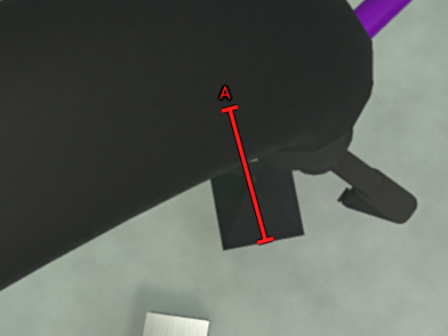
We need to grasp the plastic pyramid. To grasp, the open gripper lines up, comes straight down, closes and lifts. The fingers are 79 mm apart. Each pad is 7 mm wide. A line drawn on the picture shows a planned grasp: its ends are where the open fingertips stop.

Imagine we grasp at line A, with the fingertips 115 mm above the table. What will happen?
It's held firmly, and lifts cleanly.
